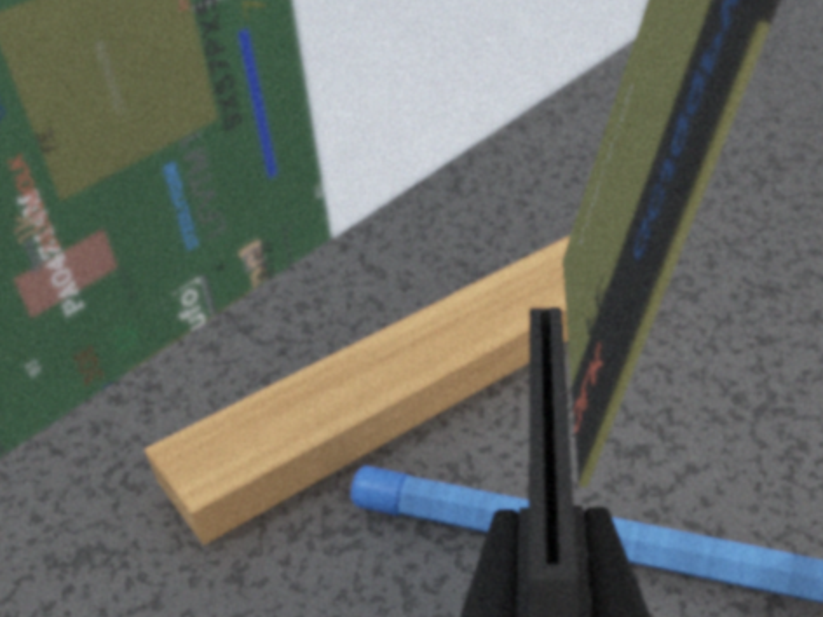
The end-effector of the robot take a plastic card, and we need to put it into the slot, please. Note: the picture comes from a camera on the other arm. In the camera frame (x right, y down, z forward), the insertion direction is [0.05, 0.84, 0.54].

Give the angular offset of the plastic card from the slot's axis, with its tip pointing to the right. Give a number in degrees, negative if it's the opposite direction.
-17.9
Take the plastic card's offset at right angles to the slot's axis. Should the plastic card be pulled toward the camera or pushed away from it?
pulled
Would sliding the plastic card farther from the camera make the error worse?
Yes
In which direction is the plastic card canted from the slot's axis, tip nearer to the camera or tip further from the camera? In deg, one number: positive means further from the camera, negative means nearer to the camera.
-0.8
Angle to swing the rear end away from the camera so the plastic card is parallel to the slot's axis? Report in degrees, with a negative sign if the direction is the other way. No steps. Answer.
-0.8
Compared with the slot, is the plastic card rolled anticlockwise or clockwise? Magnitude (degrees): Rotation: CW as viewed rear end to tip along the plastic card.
0.0°
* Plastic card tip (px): (571, 353)
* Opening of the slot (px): (548, 413)
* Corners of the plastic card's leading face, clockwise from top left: (562, 265), (568, 266), (585, 480), (577, 478)
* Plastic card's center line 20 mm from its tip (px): (625, 200)
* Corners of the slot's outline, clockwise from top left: (540, 314), (550, 314), (559, 558), (545, 558)
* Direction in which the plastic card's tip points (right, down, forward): [-0.26, 0.82, 0.52]
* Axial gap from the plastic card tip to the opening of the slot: 7 mm
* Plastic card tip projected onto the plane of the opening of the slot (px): (572, 400)
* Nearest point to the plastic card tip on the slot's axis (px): (547, 366)
